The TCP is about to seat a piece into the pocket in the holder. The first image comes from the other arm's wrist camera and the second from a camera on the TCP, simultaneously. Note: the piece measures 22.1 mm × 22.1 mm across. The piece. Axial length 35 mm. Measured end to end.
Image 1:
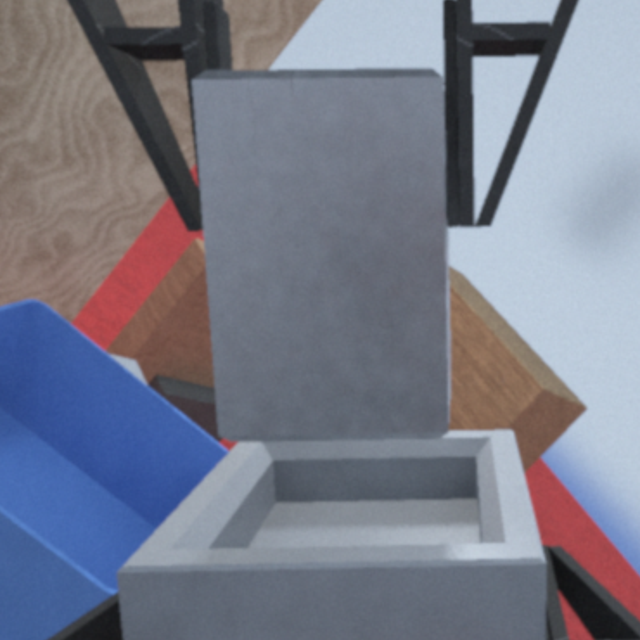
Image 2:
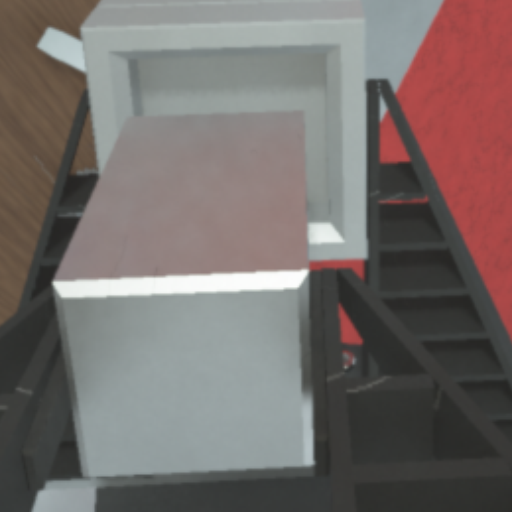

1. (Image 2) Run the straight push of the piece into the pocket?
Yes. It's lined up and straight, so slide it straight in.

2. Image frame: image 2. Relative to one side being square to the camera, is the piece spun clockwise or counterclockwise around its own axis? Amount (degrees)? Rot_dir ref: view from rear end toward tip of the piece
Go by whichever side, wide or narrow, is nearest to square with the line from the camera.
12 deg counterclockwise

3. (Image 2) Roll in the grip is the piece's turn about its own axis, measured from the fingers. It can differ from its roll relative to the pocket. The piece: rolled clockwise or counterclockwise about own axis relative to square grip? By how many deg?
0 deg
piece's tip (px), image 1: (351, 411)
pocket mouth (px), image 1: (360, 482)
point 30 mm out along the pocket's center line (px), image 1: (349, 217)
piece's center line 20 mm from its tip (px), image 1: (343, 230)
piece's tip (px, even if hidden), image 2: (222, 187)
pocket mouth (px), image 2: (231, 151)
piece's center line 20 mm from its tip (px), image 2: (206, 283)
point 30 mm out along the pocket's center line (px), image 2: (210, 286)
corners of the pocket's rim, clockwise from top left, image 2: (124, 64), (326, 58), (330, 230), (143, 238)
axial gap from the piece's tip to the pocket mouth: 9 mm
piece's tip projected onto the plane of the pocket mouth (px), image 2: (227, 155)
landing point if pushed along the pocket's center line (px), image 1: (354, 484)

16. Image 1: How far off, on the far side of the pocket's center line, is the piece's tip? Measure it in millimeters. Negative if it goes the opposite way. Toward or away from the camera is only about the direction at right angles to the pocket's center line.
-1

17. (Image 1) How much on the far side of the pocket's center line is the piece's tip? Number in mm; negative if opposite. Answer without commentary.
-1

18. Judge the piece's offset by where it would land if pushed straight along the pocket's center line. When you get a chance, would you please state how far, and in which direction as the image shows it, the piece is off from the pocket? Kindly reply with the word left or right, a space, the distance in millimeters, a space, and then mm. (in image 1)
left 1 mm

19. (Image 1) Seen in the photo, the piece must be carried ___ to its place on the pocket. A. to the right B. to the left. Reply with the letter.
A
